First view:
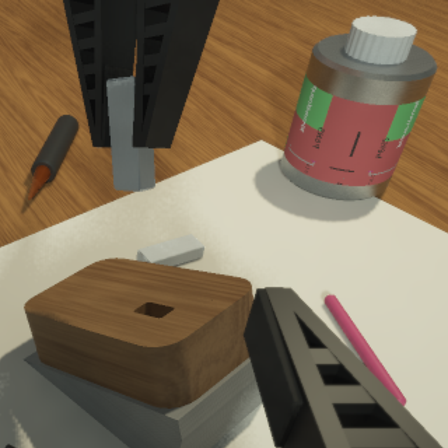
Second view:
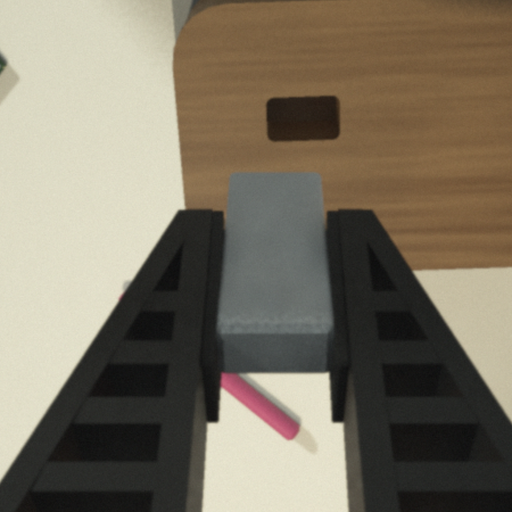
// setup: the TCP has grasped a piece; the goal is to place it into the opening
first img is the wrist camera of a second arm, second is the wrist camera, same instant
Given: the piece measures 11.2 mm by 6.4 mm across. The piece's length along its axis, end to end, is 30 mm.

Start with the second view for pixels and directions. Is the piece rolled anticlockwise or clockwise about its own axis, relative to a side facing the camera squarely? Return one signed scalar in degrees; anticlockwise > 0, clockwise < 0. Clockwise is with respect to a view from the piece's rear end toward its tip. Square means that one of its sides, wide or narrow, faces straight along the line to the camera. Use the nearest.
0
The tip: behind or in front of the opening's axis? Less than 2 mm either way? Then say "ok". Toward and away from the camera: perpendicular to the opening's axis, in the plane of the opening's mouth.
in front
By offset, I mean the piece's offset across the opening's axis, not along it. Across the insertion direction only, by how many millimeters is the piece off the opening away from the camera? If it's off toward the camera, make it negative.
-2.8 mm
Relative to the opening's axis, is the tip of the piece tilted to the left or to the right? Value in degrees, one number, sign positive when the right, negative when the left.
+1
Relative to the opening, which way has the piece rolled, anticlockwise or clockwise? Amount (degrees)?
2 deg clockwise
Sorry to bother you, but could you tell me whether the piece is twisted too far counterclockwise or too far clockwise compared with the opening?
Clockwise
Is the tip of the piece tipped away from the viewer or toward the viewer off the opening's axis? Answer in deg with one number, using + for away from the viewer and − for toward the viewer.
-10
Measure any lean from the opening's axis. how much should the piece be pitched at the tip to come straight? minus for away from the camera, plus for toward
-10°
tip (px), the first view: x=134, y=189
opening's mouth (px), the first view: x=153, y=309
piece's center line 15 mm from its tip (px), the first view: x=131, y=134
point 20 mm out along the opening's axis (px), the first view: x=142, y=252
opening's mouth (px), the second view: x=303, y=118
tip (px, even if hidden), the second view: x=275, y=192
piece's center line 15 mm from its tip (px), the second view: x=275, y=263
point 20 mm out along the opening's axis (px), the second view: x=307, y=156
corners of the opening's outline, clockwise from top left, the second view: x=265, y=97, x=340, y=95, x=340, y=139, x=267, y=142
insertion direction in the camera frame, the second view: [0.00, -0.45, 0.89]
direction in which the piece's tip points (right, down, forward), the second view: [0.00, -0.60, 0.80]
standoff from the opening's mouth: 41.3 mm
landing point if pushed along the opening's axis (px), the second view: x=274, y=104
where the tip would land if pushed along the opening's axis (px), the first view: x=159, y=316
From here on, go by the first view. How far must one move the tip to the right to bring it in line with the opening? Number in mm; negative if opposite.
-1.4
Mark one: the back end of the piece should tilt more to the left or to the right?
left
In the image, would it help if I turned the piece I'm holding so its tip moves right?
Yes
